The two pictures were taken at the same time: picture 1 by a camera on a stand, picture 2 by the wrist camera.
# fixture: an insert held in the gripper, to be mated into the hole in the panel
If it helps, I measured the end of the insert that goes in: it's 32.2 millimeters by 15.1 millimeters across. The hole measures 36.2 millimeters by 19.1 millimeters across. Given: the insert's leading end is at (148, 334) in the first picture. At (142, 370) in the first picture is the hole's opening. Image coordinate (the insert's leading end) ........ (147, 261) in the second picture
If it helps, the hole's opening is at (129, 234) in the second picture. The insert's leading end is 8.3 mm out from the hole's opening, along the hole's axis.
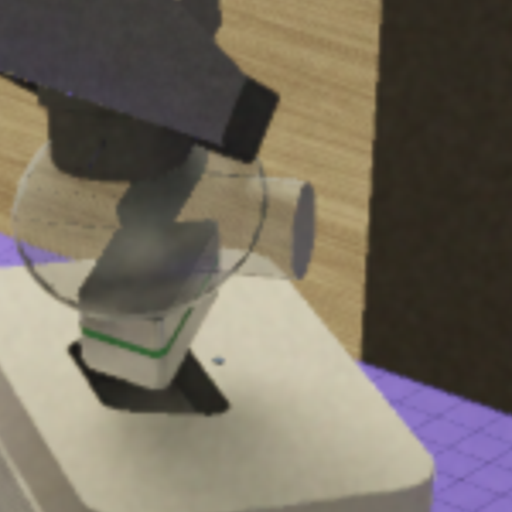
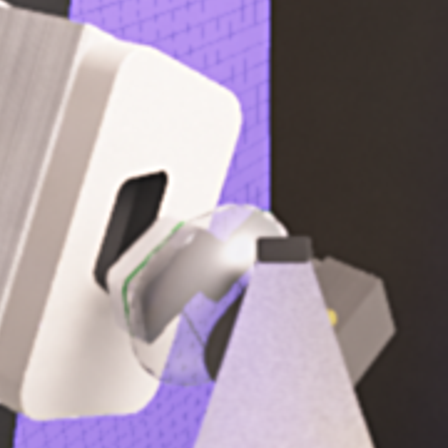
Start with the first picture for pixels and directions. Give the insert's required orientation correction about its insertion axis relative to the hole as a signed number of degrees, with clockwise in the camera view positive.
-33°
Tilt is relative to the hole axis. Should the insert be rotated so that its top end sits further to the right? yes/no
yes
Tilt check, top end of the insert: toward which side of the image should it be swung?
Right
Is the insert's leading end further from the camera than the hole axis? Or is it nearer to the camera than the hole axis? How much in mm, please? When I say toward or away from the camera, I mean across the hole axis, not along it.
4.7 mm nearer
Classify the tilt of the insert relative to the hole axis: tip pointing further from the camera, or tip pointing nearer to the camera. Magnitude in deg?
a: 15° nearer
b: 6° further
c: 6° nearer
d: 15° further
b
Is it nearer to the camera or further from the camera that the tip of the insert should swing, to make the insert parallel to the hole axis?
nearer
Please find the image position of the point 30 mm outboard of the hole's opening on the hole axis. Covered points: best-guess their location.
(149, 192)
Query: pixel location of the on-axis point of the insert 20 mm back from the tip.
(141, 221)
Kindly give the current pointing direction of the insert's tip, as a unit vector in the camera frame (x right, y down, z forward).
[-0.02, 0.89, 0.45]
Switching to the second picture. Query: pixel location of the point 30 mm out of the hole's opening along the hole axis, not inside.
(227, 269)
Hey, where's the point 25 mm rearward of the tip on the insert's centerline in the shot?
(221, 298)
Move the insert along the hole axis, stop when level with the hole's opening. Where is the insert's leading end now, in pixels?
(122, 252)
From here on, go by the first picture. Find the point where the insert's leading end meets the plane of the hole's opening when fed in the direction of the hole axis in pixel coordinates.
(147, 383)
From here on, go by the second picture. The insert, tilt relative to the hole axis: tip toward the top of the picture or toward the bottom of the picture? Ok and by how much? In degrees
5° up
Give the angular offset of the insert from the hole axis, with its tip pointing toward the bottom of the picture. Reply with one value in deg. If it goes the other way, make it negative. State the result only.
-5
